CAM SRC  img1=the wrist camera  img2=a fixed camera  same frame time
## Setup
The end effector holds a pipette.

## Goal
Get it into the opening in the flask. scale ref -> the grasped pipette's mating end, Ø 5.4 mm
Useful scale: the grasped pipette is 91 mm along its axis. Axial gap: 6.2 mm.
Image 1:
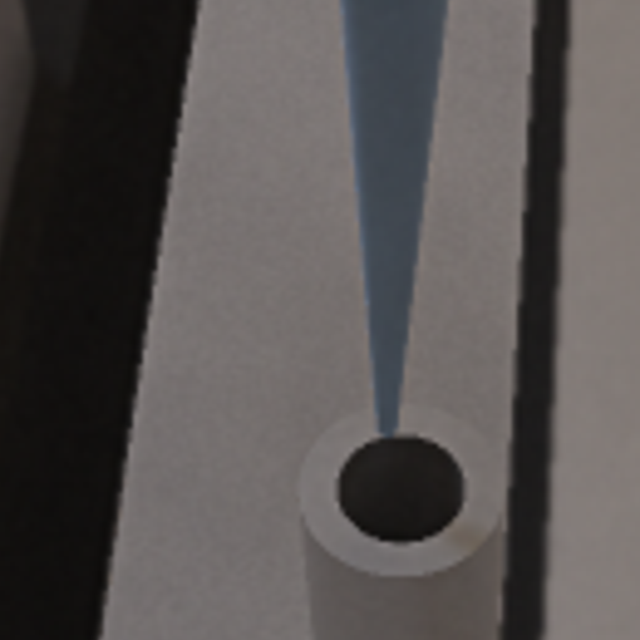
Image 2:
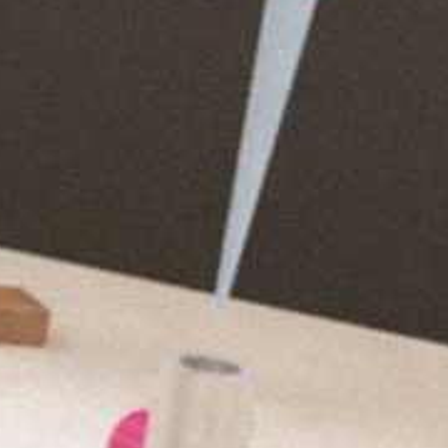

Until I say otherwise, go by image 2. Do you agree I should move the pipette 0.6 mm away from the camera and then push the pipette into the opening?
Not yet. That move goes the wrong way. Swing the pipette's upper end 4.3 deg left, pivoting on its leading end. Shift the pipette 0.6 mm toward the camera. Then guide it straight in.
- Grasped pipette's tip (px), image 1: (387, 429)
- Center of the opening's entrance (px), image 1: (401, 488)
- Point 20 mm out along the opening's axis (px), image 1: (395, 283)
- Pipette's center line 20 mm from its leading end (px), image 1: (390, 183)
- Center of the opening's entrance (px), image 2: (210, 365)
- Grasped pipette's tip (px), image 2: (218, 307)
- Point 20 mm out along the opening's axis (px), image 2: (239, 182)
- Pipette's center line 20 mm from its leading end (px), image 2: (261, 127)
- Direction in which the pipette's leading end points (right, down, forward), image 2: [-0.21, 0.97, 0.09]
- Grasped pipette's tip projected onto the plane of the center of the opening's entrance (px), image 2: (210, 363)
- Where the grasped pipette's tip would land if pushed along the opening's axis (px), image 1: (389, 487)
